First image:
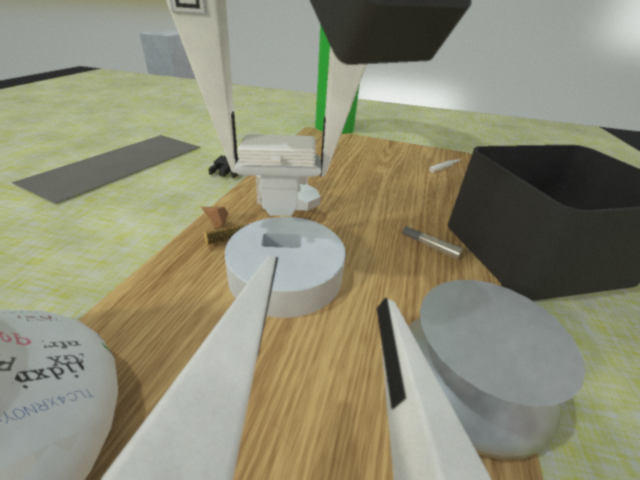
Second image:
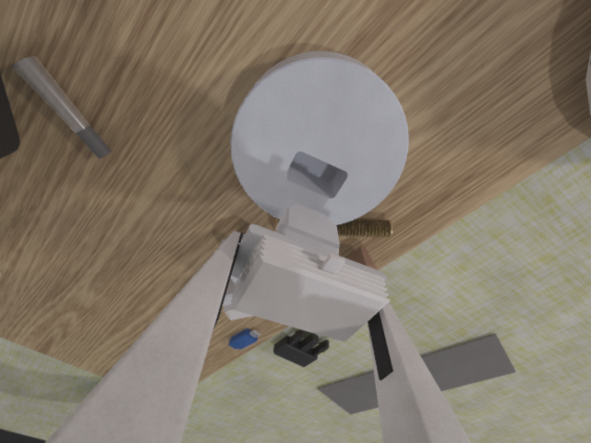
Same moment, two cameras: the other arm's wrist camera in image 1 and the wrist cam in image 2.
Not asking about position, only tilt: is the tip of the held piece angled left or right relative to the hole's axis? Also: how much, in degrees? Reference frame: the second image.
left, 1.0 degrees
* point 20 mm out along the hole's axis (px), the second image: (317, 195)
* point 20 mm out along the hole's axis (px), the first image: (281, 217)
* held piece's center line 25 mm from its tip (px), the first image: (279, 182)
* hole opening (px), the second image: (316, 176)
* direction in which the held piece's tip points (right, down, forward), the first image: [-0.03, 0.83, 0.56]
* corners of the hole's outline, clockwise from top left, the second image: (297, 149), (350, 173), (333, 199), (283, 178)
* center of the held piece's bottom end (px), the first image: (281, 212)
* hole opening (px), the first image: (281, 240)
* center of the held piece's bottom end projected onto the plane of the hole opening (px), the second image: (306, 199)
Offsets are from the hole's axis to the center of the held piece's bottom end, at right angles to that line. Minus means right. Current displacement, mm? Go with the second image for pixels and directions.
5.5 mm
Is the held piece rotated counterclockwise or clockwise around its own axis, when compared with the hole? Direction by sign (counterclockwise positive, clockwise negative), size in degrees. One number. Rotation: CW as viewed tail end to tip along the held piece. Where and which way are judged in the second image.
-1.0
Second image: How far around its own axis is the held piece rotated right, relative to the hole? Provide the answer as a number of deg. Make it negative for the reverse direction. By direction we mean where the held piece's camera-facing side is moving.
+1.0
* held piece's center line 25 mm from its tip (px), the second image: (307, 249)
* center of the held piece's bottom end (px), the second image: (306, 215)
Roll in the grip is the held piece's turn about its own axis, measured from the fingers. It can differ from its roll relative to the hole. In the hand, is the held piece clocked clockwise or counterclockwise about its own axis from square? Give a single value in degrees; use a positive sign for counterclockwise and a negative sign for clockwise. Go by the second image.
-1.0
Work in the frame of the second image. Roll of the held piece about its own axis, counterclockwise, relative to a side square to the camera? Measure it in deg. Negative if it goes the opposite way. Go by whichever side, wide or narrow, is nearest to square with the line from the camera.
-28.1
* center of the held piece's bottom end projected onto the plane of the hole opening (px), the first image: (281, 229)
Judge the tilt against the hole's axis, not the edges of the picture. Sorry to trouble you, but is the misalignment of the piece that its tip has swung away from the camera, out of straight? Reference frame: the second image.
No
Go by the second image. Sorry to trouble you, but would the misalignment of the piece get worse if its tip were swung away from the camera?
No
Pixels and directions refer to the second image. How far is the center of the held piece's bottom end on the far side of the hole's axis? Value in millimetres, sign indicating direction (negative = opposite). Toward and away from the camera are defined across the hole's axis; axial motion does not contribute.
+13.8
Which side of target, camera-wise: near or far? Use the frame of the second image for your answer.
Far.
